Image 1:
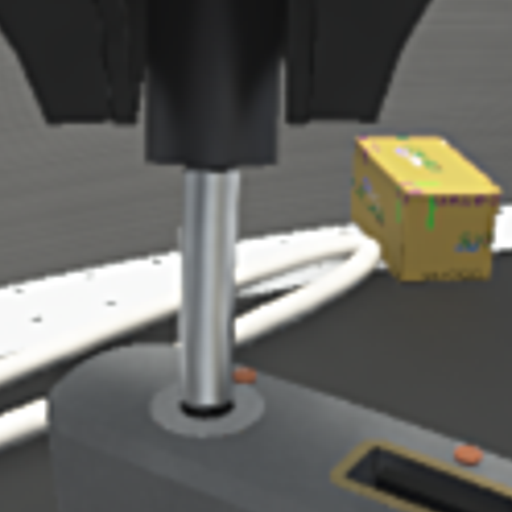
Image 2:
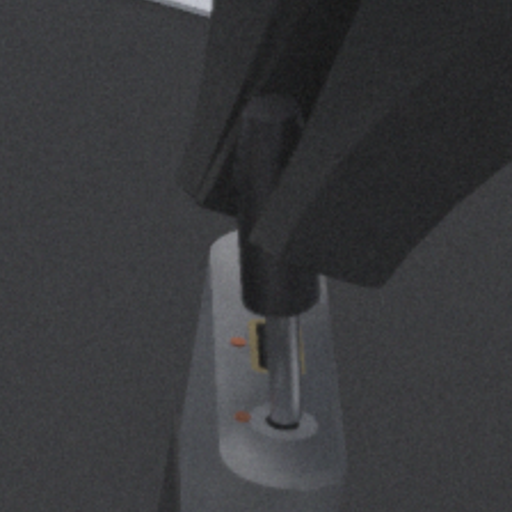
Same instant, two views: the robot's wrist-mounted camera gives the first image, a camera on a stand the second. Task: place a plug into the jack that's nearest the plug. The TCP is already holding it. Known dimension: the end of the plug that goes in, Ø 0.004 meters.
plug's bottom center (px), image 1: [205, 404]
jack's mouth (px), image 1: [207, 405]
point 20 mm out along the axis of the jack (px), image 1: [202, 149]
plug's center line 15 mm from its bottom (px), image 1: [209, 203]
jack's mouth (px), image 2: [282, 422]
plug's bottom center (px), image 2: [287, 418]
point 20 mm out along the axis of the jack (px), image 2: [310, 276]
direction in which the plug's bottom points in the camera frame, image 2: [0.18, 0.75, 0.64]
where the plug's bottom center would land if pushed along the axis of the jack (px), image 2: [286, 421]
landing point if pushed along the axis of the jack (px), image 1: [205, 409]
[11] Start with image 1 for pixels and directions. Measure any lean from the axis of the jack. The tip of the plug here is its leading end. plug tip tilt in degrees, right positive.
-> -2
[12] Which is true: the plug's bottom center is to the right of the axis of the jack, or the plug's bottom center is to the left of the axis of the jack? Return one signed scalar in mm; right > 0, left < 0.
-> -0.1
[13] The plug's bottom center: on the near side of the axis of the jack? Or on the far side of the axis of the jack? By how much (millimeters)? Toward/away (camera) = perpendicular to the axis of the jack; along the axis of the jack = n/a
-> 0.5 mm to the near side
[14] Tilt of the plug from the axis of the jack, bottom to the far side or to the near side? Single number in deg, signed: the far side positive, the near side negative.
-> -13
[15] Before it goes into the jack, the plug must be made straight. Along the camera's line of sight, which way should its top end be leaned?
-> Toward the camera
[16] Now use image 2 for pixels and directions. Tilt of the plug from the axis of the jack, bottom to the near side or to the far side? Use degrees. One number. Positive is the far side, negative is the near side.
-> +8
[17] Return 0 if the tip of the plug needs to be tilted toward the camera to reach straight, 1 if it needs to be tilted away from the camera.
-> 0
